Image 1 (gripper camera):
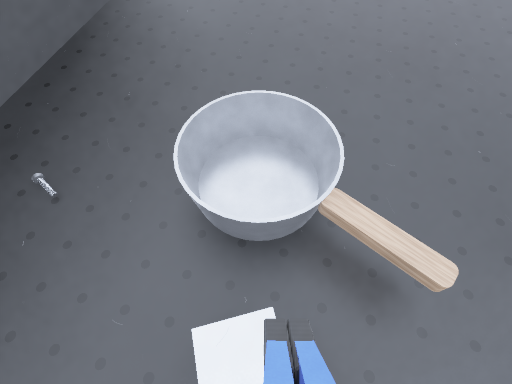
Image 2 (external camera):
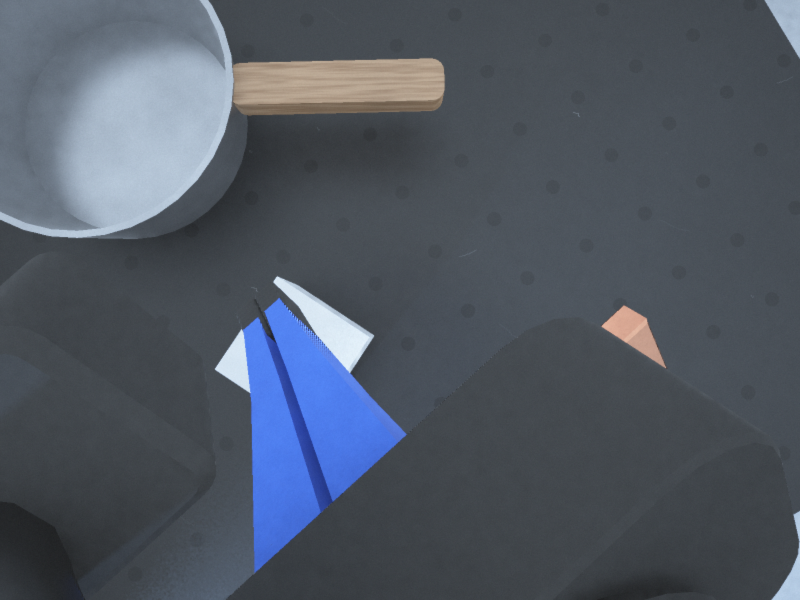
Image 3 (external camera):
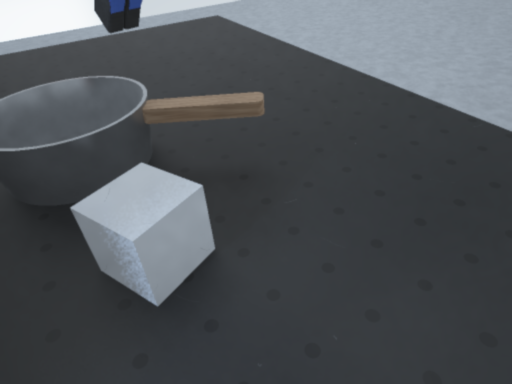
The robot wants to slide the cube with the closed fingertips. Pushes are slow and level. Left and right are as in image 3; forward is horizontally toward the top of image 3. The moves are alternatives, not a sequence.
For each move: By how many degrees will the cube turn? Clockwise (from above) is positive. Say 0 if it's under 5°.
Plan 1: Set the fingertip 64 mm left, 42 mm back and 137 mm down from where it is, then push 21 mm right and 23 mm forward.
12
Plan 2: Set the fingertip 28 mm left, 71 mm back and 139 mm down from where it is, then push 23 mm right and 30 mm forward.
-19
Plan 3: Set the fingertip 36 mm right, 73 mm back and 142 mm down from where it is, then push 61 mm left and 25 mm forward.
33
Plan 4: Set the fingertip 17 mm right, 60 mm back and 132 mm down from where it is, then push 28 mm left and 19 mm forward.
21
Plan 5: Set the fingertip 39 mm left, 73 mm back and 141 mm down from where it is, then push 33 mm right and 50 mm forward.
-13
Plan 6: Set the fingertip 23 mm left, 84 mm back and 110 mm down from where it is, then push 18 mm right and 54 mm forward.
-17
